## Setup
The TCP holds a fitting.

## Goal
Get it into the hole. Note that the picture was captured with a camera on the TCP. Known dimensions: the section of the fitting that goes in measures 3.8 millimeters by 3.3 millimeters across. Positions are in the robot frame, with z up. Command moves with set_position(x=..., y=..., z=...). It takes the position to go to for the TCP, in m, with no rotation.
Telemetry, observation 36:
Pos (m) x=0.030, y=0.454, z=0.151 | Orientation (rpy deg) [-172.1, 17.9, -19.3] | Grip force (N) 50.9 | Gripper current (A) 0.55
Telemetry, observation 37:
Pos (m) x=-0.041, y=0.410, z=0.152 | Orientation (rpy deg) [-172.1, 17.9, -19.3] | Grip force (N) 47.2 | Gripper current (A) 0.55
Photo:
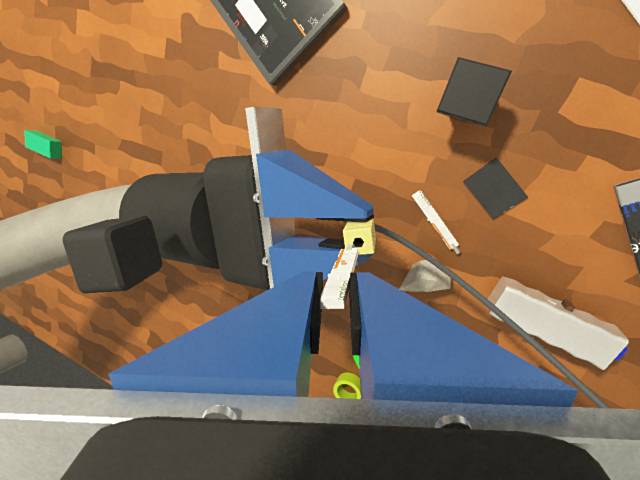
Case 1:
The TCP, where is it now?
x=-0.041, y=0.410, z=0.152
